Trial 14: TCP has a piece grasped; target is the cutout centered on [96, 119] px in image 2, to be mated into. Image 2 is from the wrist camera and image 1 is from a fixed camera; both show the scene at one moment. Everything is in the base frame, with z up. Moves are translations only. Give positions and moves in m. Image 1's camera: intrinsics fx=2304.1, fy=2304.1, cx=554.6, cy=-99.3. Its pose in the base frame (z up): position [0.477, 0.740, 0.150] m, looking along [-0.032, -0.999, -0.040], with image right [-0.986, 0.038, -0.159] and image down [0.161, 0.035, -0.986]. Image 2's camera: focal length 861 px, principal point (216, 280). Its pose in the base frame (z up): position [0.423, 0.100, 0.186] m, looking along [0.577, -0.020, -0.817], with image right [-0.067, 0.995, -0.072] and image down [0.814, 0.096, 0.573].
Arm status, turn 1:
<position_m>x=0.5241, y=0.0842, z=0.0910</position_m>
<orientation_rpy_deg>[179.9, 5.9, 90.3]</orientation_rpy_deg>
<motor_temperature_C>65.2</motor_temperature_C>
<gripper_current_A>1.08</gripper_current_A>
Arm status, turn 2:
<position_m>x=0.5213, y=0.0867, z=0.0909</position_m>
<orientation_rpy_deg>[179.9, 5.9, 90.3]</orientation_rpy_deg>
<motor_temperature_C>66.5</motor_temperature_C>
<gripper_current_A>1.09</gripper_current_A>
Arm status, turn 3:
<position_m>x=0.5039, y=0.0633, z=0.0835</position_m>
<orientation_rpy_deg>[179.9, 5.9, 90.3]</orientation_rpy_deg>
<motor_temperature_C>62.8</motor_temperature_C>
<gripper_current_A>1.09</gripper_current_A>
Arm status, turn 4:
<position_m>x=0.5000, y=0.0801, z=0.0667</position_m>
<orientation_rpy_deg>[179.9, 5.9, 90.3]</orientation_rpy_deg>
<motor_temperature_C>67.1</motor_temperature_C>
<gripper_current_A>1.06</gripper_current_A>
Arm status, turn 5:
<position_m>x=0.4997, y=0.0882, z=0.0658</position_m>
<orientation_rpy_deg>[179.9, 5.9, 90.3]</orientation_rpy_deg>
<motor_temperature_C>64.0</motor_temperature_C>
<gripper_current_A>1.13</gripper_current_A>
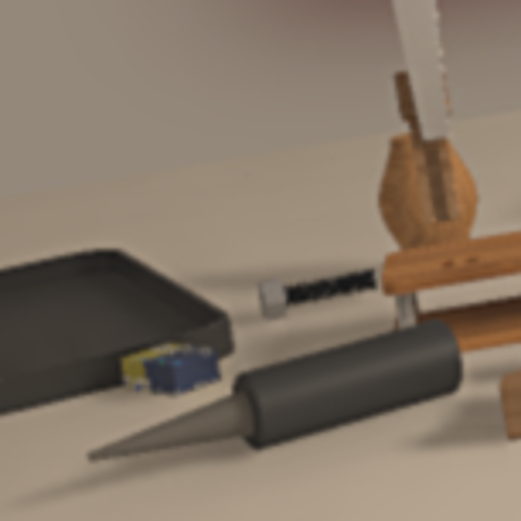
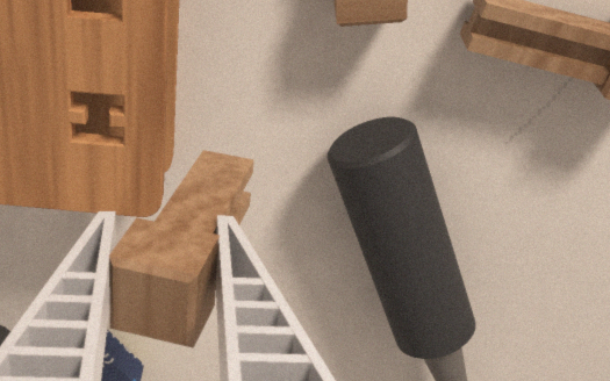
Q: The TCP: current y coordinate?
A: 0.0882
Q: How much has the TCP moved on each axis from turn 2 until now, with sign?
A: x=-0.0216, y=0.0015, z=-0.0251
